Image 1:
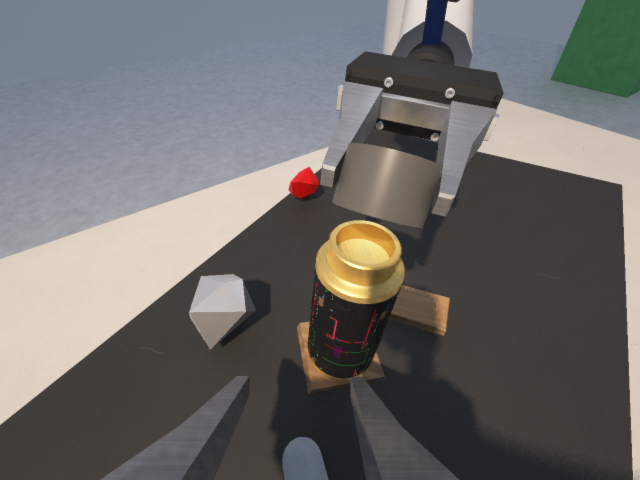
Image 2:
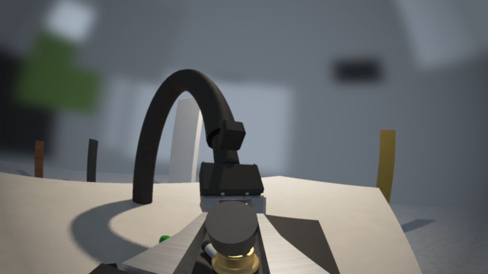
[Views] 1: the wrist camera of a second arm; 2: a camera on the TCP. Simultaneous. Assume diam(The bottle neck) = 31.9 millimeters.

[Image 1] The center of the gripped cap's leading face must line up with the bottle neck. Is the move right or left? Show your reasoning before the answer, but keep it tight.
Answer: Leading end at (376, 215), bottle neck at (365, 242)
Gap along the axis ≈ 14.1 mm
Pushed straight on, it lands at (370, 240)
Its miss has a component of 4.2 px right
Scale that way ≈ 2.3 px/mm
Offset = 4.2 / 2.3 = 1.8 mm
Final answer: Left
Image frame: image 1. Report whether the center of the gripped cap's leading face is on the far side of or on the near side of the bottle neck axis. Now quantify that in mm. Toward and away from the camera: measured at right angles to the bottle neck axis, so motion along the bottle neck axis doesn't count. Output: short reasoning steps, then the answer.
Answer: Image 1: leading end at (376, 215), bottle neck at (365, 242)
Image 2: leading end at (233, 236), bottle neck at (235, 248)
Let g be the gap along the axis, d the offset away from image 1's camera, and s the offset to the right in image 1
s ≈ 1.8 mm
In image 1 it looks 11.8 mm out along the axis: 0.76 g + 0.65 d - 0.01 s = 11.8
In image 2 it looks 10.8 mm out along the axis: 0.84 g - 0.55 d - 0.01 s = 10.8
Solving: g = 14.0 mm, d = 1.8 mm
Final answer: Far side, 1.8 mm
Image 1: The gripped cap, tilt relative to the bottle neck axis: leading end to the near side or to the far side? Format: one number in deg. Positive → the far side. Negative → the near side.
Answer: -32
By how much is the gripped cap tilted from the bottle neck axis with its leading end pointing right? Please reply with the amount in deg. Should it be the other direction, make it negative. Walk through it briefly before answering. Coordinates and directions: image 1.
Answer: Leading end at (376, 215)
20 mm back along its center line: (391, 166)
If it were straight, that would be at (387, 171)
The difference has a component of 3.0 px right
At about 2.65 px/mm, that's 3.0 / 2.65 = 1.1 mm
Its rear end leans asin(1.1 / 20) = 3° that way, so its leading end points left
Final answer: -3
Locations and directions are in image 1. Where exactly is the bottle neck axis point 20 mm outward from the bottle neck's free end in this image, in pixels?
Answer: (374, 204)
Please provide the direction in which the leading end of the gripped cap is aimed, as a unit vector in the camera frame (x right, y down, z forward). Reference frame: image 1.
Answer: [-0.26, 0.95, 0.18]
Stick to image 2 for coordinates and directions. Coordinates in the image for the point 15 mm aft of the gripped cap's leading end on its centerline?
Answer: (232, 226)
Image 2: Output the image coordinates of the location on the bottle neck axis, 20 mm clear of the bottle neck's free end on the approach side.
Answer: (235, 228)
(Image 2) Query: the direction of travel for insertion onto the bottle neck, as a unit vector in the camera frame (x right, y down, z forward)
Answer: [-0.01, 1.00, -0.03]
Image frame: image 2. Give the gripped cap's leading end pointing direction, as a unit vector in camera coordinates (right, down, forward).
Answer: [0.01, 0.86, 0.51]
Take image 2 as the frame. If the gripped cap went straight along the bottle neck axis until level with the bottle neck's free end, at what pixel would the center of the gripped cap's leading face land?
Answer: (233, 249)
